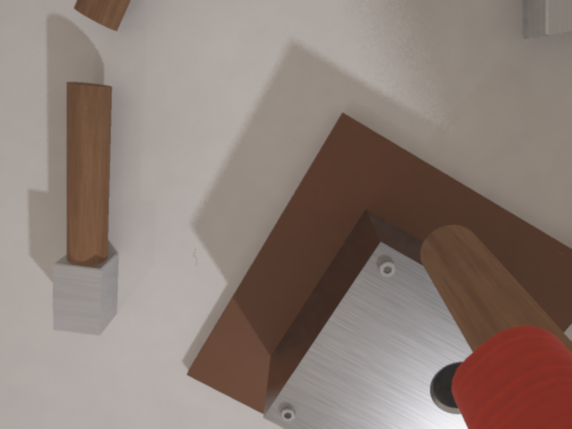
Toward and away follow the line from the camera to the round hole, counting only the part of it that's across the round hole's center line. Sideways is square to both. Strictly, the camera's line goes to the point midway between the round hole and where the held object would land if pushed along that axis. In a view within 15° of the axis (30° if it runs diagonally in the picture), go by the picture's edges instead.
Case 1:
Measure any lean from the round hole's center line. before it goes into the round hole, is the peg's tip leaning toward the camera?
yes
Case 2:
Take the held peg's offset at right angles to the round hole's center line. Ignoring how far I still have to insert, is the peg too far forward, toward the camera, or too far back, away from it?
It's too far forward.
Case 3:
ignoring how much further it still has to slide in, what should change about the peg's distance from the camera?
make it farther
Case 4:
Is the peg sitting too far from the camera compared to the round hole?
No
